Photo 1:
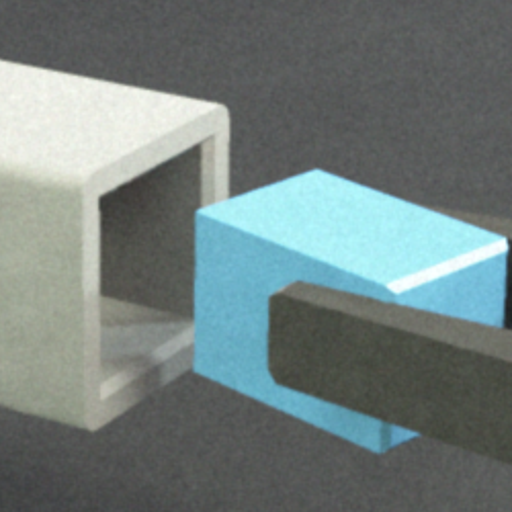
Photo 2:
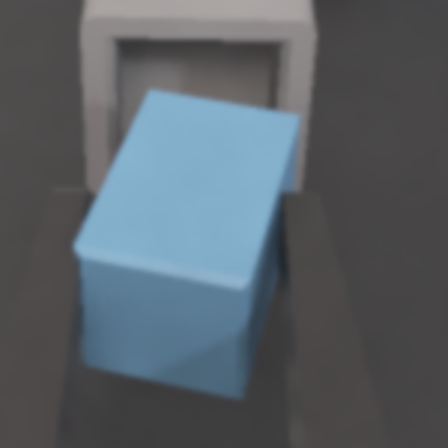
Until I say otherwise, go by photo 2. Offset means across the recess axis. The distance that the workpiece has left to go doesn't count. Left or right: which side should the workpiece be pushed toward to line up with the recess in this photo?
left
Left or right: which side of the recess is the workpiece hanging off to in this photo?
right
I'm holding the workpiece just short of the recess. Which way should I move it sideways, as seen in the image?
Left.
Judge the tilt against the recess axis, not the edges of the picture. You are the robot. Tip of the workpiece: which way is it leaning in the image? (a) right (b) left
a
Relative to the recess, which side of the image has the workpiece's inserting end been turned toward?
Right
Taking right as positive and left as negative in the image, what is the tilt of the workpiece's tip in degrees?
14°
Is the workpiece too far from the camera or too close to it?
Too close to the camera, by 0.6 mm.
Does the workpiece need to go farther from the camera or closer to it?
Farther from the camera, by 0.6 mm.
